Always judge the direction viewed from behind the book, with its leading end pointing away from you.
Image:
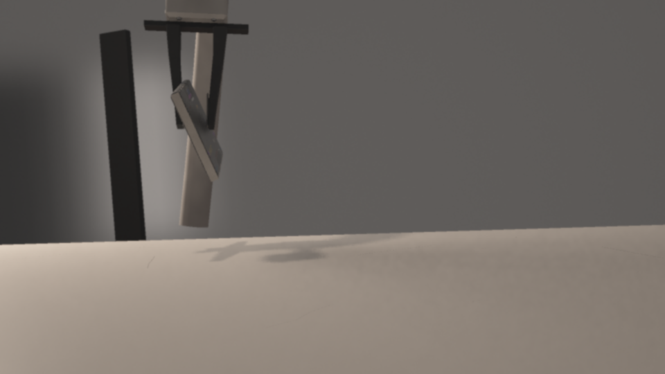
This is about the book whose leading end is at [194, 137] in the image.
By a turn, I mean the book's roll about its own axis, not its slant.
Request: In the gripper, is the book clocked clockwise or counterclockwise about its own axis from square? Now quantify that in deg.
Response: 24° clockwise
